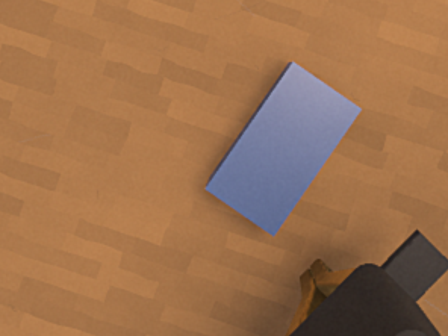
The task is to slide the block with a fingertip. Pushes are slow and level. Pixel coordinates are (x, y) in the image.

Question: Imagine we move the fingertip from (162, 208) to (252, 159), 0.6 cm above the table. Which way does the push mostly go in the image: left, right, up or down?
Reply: right

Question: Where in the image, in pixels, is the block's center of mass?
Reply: (281, 145)

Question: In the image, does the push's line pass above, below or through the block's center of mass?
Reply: Through it

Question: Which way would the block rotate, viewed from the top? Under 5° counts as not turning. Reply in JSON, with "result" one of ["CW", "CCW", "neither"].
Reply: {"result": "neither"}
